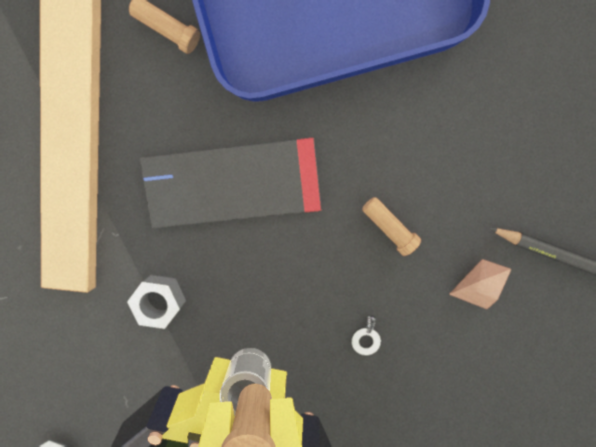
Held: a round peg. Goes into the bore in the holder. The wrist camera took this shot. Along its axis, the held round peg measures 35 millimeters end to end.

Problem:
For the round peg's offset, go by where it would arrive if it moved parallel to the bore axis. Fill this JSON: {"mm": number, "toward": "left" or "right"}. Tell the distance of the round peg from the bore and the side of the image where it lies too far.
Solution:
{"mm": 4, "toward": "right"}
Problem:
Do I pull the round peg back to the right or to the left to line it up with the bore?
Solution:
left
